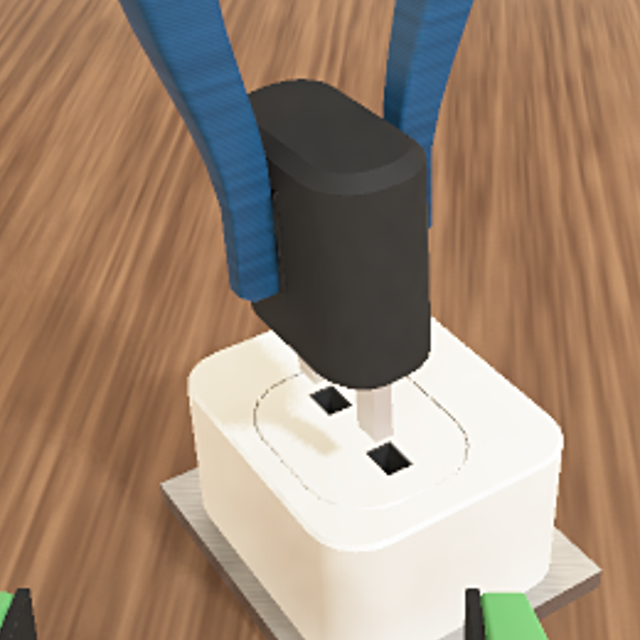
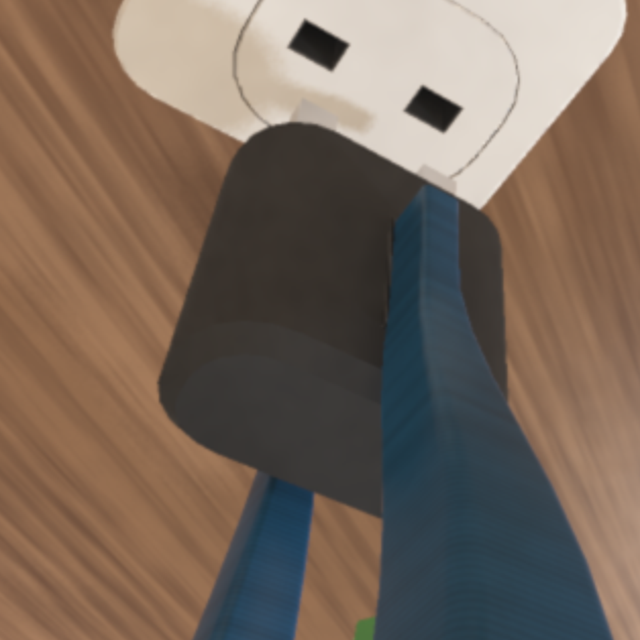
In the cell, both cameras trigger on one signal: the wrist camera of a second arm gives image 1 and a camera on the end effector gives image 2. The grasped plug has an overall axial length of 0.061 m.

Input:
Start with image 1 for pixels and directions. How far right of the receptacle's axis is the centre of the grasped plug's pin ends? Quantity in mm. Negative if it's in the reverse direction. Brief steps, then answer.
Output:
Tip at (344, 402), receptacle at (359, 428)
Gap along the axis ≈ 11.7 mm
Pushed straight in, it lands at (346, 446)
Its miss has a component of 13.2 px left
Scale that way ≈ 4.88 px/mm
Offset = 13.2 / 4.88 = 2.7 mm
=> -2.7
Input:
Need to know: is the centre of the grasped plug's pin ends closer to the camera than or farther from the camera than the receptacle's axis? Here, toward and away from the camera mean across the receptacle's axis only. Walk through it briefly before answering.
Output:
Image 1: tip at (344, 402), receptacle at (359, 428)
Image 2: tip at (375, 147), receptacle at (377, 78)
Let g be the gap along the axis, d the offset away from image 1's camera, and s the offset to the right in image 1
s ≈ -2.7 mm
In image 1 it looks 5.2 mm out along the axis: 0.75 g + 0.66 d = 5.2
In image 2 it looks 10.9 mm out along the axis: 0.48 g - 0.75 d - 0.46 s = 10.9
Solving: g = 11.7 mm, d = -5.4 mm
=> closer
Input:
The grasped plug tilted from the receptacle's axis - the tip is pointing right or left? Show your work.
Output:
Tip at (344, 402)
50 mm back along its center line: (327, 181)
If it were straight, that would be at (337, 181)
The difference has a component of 10.2 px left
At about 5.78 px/mm, that's 10.2 / 5.78 = 1.8 mm
Its back end leans asin(1.8 / 50) = 2° that way, so its tip points right
=> right
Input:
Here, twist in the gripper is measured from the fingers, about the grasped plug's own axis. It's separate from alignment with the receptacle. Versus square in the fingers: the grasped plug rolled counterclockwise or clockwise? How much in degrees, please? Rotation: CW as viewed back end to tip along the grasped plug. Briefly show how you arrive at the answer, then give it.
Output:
Across its tip, its midline runs from (336, 406) to (353, 398)
Square in the fingers, that would run from (336, 406) to (353, 398)
So it's rolled about 0°
=> 0 degrees
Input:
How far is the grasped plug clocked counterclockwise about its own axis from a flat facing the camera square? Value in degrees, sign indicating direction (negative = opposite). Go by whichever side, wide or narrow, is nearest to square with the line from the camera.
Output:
30
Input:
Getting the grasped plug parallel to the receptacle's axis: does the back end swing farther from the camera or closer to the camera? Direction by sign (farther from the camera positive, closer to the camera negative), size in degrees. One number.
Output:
0
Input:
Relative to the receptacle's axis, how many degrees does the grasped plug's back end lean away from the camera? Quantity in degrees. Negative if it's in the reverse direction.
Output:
0
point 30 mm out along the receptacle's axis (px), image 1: (355, 311)
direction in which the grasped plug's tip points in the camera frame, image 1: [0.05, 0.79, 0.61]
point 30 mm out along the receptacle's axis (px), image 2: (369, 181)
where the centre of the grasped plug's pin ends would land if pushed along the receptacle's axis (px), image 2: (378, 110)
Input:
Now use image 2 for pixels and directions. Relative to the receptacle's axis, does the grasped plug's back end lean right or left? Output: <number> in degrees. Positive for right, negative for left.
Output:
-2
